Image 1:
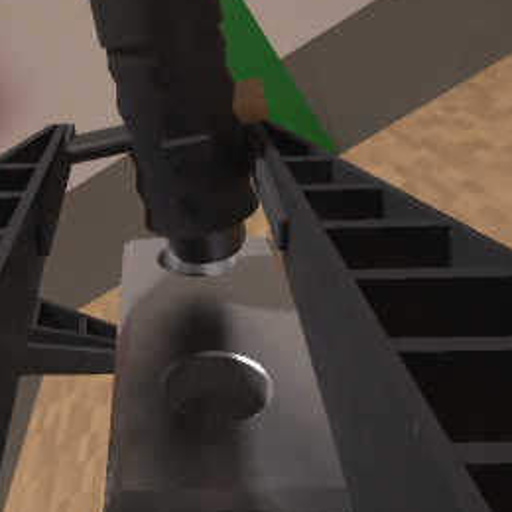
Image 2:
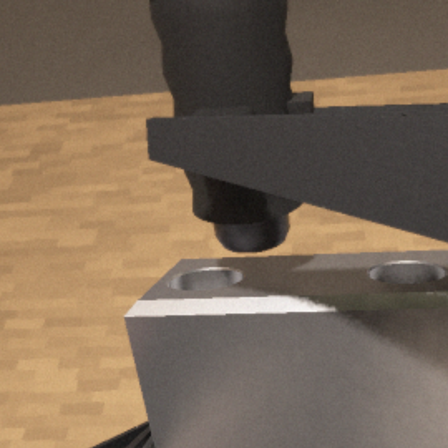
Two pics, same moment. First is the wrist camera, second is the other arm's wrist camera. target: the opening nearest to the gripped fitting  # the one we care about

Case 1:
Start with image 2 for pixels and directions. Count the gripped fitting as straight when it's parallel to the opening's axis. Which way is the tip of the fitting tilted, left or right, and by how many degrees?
Right, 3 degrees
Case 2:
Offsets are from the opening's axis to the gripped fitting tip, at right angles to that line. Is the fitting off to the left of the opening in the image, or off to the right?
It's off to the right.
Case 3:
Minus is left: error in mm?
10 mm
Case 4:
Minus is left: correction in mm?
-10 mm
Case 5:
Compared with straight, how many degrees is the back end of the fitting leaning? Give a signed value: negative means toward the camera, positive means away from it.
-11°
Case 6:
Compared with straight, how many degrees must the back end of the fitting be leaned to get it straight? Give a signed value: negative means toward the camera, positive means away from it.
+11°
